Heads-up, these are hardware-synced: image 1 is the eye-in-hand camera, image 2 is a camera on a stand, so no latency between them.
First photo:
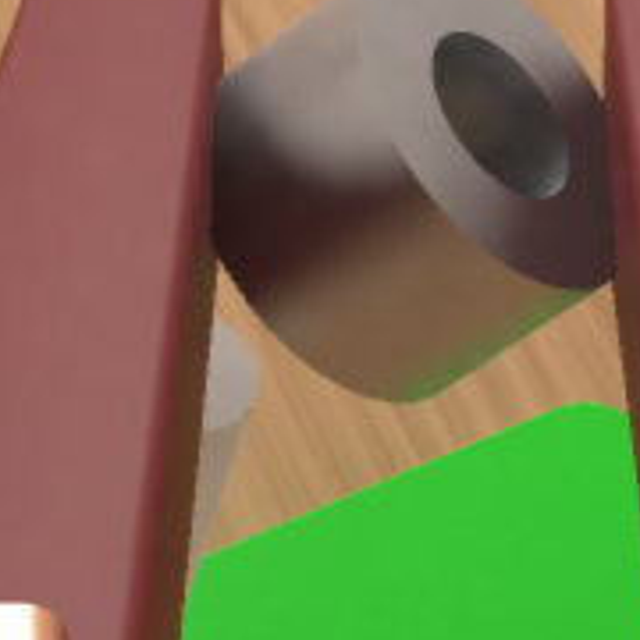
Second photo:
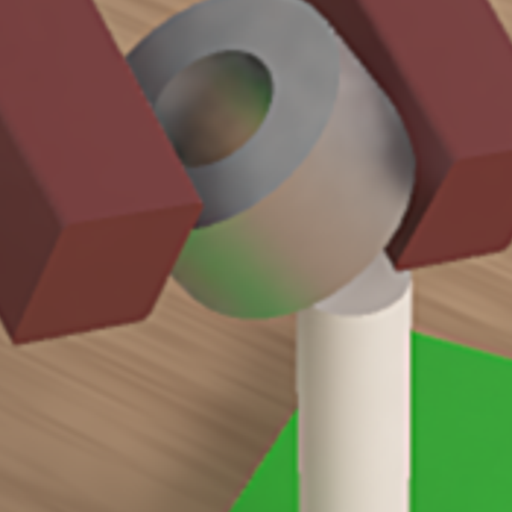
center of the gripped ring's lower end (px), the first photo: (331, 234)
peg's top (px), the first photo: (179, 368)
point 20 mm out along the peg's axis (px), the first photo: (272, 68)
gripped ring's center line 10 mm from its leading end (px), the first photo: (487, 123)
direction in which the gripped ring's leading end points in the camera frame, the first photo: [-0.69, 0.53, 0.50]
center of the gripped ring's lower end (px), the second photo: (292, 200)
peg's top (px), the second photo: (353, 277)
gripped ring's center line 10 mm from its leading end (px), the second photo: (217, 115)
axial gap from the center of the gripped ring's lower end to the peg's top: 9.5 mm
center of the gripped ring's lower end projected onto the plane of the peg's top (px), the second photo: (294, 314)
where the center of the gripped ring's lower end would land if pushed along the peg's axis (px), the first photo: (285, 367)

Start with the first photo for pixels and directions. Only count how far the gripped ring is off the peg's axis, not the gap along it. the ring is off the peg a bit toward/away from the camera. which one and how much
away, 2.0 mm

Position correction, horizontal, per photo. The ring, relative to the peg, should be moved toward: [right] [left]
Left

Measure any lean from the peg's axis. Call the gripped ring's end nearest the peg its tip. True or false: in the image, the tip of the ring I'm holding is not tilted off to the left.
False

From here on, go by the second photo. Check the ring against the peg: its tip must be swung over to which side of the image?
Left

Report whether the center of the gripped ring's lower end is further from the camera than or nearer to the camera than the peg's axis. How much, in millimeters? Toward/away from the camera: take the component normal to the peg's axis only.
nearer, 3.4 mm

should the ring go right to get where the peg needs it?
yes

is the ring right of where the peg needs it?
no
